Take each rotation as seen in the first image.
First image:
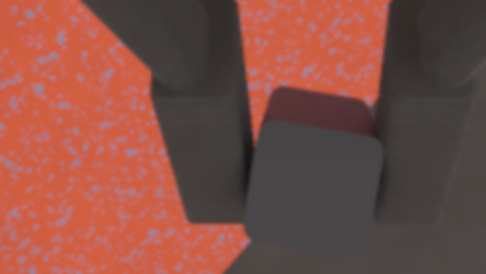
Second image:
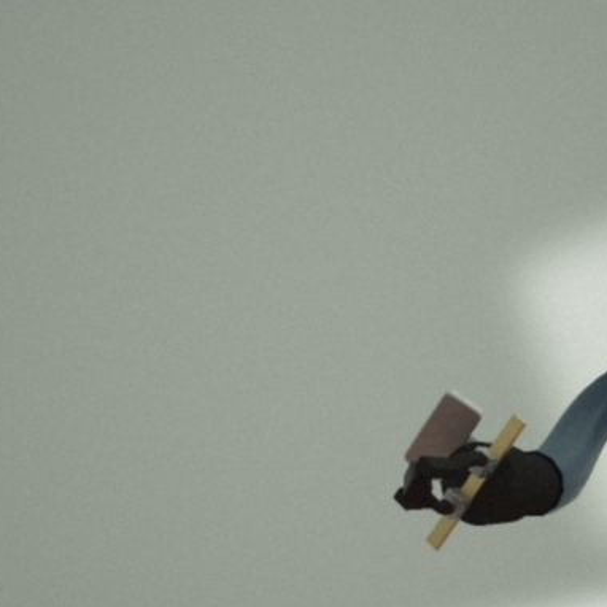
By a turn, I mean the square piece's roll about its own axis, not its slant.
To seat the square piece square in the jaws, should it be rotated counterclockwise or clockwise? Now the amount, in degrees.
10° counterclockwise
